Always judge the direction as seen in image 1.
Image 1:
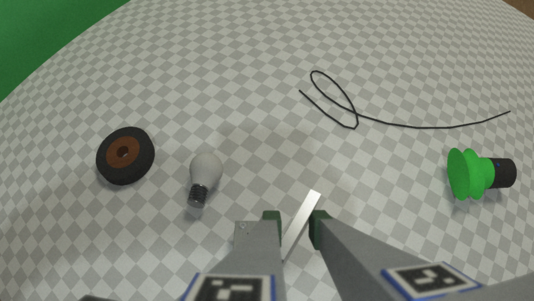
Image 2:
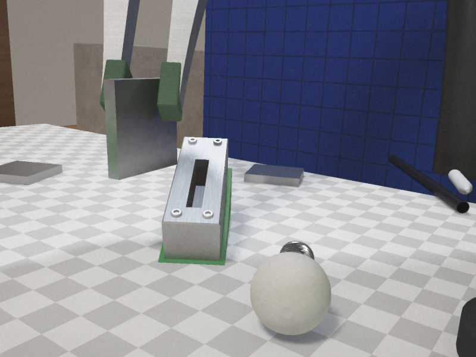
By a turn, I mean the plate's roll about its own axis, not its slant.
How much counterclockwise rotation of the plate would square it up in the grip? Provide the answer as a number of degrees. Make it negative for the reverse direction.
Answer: 30
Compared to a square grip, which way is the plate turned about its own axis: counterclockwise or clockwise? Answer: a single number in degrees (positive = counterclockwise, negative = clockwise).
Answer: -30
